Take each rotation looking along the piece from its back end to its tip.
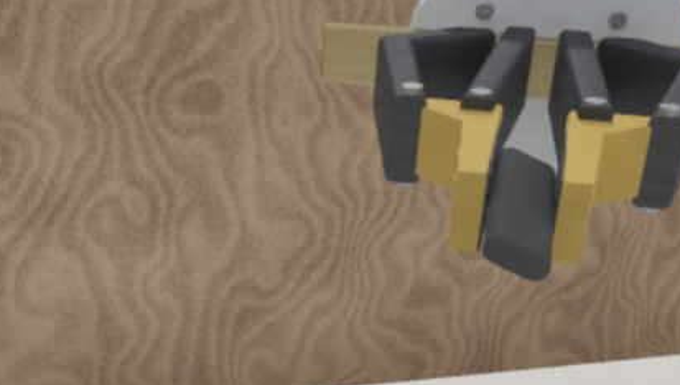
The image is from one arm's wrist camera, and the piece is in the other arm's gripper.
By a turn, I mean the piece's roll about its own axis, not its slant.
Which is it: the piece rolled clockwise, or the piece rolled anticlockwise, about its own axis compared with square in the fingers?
anticlockwise

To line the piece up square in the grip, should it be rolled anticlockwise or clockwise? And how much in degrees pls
clockwise, 24 degrees
